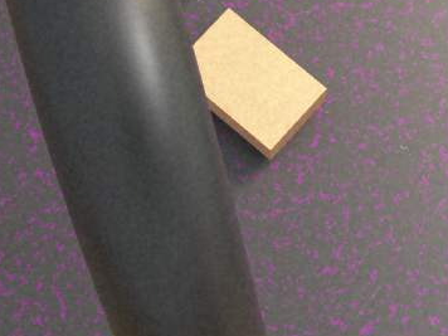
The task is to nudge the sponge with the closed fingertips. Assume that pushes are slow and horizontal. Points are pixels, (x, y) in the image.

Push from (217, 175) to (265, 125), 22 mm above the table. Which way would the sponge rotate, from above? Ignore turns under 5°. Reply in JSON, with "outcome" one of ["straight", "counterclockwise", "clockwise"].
{"outcome": "counterclockwise"}
